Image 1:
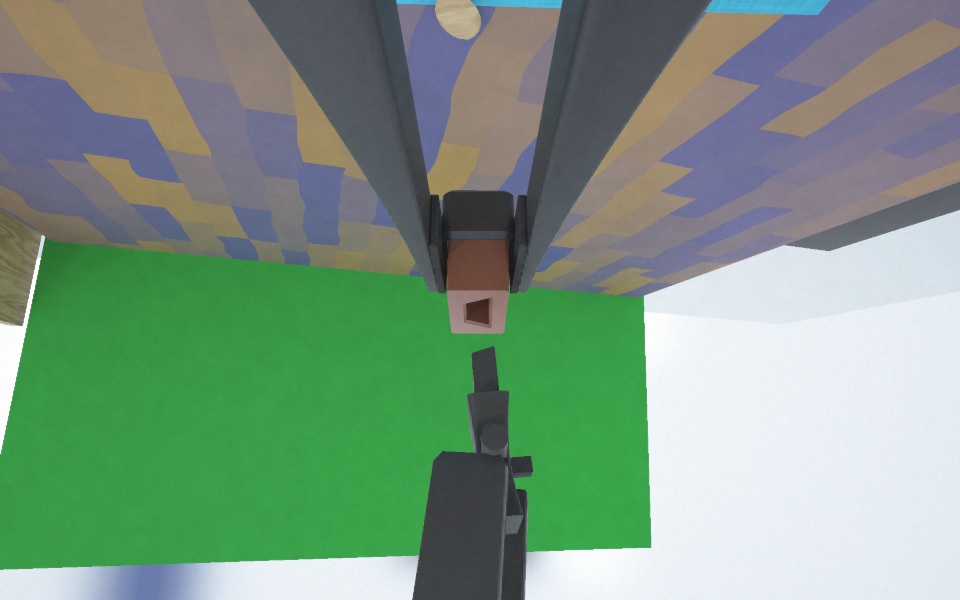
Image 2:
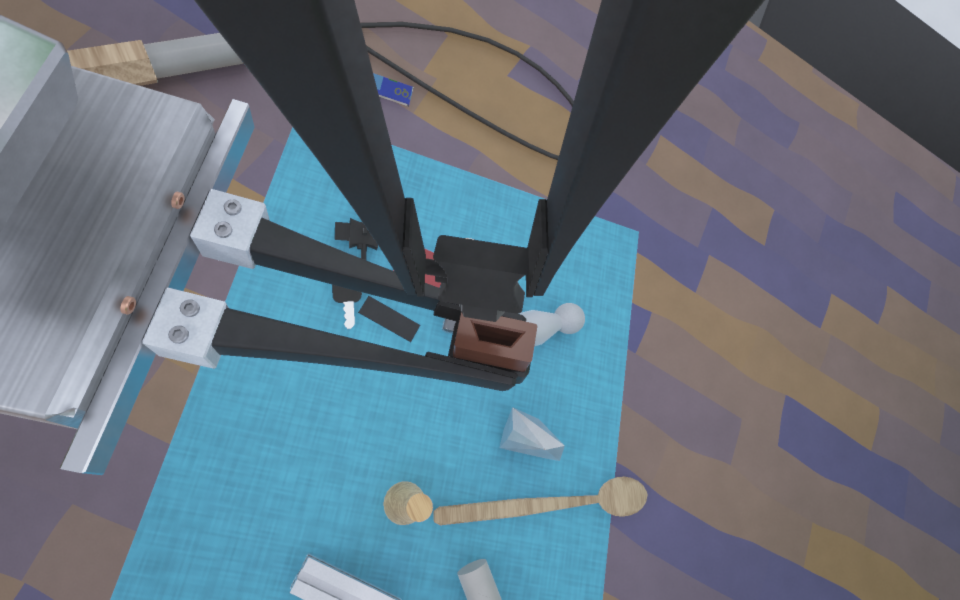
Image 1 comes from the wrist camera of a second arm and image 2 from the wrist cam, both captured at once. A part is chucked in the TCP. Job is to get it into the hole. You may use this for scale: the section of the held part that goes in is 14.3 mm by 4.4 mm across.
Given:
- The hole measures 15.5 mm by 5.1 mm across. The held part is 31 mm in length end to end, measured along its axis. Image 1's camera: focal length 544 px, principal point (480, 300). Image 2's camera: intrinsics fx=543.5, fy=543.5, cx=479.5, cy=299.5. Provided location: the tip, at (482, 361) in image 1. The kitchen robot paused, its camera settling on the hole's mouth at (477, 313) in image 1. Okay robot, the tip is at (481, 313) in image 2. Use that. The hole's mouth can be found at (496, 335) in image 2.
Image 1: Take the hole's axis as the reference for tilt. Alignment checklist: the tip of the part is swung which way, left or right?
left
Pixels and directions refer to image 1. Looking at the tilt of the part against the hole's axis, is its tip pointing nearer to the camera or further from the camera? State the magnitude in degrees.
Further, 5.7°
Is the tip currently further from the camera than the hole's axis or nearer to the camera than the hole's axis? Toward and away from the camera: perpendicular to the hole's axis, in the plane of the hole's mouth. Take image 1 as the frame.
Nearer
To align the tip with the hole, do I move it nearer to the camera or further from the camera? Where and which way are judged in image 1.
Further
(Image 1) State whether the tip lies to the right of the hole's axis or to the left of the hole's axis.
Right
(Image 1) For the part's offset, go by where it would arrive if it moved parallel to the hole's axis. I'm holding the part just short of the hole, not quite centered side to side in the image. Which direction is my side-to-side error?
Rightward.
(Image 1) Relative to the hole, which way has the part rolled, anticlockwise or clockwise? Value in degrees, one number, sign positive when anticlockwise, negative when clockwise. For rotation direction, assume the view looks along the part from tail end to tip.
0.5
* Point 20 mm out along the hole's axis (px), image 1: (477, 404)
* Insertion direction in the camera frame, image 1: [0.00, -0.91, 0.42]
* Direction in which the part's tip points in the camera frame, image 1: [-0.08, -0.86, 0.50]
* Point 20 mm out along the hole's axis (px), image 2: (505, 312)
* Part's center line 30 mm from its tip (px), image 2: (482, 256)
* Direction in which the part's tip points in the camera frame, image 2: [-0.01, 0.46, 0.89]
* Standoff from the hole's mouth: 13 mm
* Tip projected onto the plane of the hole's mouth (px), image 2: (476, 327)
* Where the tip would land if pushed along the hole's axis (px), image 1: (482, 302)
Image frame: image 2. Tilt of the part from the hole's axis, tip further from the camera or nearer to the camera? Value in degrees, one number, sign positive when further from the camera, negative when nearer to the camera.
-4.2
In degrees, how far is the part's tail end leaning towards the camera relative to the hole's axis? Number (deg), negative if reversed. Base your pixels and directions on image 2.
-4.2
